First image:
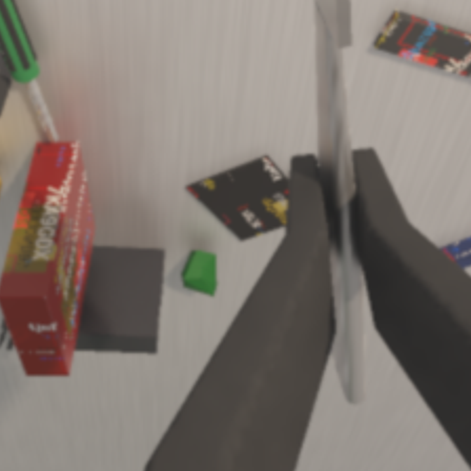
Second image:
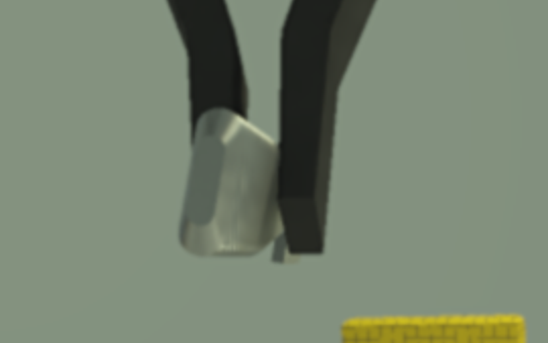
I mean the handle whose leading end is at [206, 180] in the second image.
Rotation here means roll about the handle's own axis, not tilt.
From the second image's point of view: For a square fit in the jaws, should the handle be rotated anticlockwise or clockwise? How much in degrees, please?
10.3 deg anticlockwise
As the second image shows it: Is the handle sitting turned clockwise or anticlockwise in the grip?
clockwise
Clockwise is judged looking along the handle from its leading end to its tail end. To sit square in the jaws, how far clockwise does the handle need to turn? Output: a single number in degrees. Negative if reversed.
-10.3
